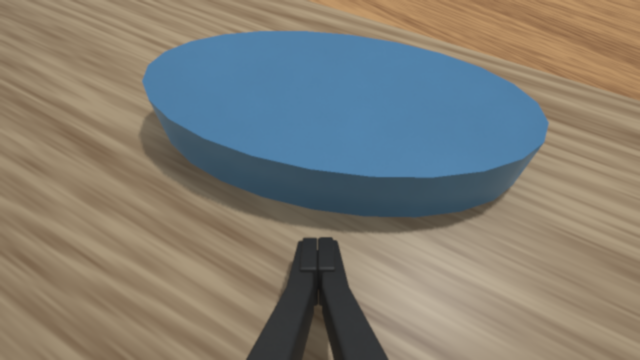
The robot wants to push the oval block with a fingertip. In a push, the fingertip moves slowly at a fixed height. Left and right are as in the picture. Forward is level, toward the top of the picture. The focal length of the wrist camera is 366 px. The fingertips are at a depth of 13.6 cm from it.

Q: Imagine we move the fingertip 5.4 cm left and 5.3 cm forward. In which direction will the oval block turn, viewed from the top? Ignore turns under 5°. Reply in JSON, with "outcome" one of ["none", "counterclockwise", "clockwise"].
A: {"outcome": "clockwise"}
